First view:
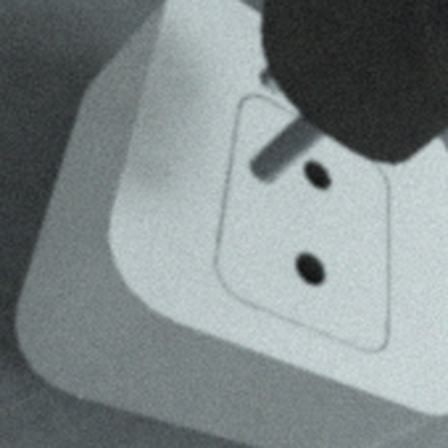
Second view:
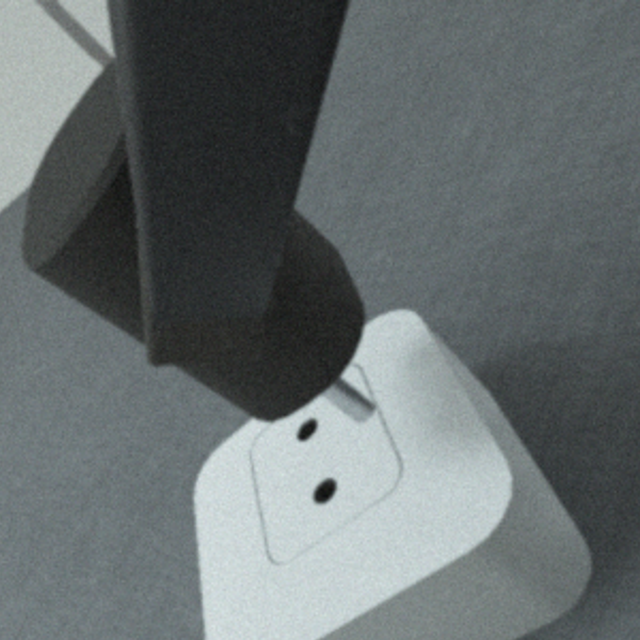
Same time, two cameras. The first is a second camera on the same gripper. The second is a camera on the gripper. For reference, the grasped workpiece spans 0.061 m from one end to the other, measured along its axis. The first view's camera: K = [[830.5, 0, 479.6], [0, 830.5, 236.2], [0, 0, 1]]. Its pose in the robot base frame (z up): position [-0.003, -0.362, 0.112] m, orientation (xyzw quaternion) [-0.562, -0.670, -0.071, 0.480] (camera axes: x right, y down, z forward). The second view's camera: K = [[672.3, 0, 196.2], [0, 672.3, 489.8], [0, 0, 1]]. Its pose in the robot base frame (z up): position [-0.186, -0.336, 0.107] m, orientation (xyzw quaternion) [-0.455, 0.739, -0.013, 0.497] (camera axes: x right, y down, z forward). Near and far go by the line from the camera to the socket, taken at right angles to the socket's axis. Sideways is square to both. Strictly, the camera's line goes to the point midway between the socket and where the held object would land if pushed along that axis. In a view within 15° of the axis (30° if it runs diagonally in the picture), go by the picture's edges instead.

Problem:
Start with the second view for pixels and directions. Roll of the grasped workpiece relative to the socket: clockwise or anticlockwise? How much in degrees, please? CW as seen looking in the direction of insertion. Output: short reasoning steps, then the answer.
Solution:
Across its tip, its midline runs from (342, 385) to (361, 370)
Matched to the socket, that would run from (342, 385) to (360, 370)
So it's rolled about 2° clockwise
So: clockwise, 2°

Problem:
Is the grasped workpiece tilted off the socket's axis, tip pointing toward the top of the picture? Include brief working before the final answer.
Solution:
Tip at (351, 378)
50 mm back along its center line: (136, 203)
If it were straight, that would be at (140, 184)
The difference has a component of 19.1 px toward the bottom of the picture
At about 7.35 px/mm, that's 19.1 / 7.35 = 2.6 mm
Its back end leans asin(2.6 / 50) = 3° that way, so its tip points toward the top of the picture
So: yes

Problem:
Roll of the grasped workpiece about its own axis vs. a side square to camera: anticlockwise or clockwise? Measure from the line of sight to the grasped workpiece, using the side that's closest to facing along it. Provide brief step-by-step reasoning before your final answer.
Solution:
Across its tip, its midline runs from (342, 385) to (361, 370)
Square to the camera, that would run from (344, 387) to (359, 368)
So it's rolled about 19° clockwise
So: clockwise

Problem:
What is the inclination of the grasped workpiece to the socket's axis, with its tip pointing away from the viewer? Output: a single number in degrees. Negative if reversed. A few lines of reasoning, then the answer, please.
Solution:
If it were straight, the grasped workpiece would be seen about 55° from end-on
It's seen about 50° from end-on
Its back end leans 55 - 50 = 5° toward the viewer, so its tip points away from the viewer
So: 5

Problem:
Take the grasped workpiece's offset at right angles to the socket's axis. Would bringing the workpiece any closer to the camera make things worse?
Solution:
Yes

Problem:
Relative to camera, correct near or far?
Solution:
Far
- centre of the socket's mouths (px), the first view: (314, 220)
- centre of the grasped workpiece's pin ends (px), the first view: (264, 125)
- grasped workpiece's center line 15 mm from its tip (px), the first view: (333, 61)
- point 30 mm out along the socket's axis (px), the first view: (445, 123)
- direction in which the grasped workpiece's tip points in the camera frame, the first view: [-0.73, 0.51, 0.46]
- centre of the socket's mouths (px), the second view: (315, 459)
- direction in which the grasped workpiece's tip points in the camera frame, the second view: [0.73, 0.39, 0.56]
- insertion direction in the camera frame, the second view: [0.72, 0.47, 0.51]
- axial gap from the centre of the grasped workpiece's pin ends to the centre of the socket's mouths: 11.3 mm
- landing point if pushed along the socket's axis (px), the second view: (387, 411)
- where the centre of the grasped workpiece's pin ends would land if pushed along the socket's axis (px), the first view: (220, 164)

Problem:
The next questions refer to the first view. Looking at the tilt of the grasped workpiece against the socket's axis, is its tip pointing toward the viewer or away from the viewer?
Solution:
toward

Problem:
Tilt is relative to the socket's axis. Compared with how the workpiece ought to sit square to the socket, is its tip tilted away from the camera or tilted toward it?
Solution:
Toward it
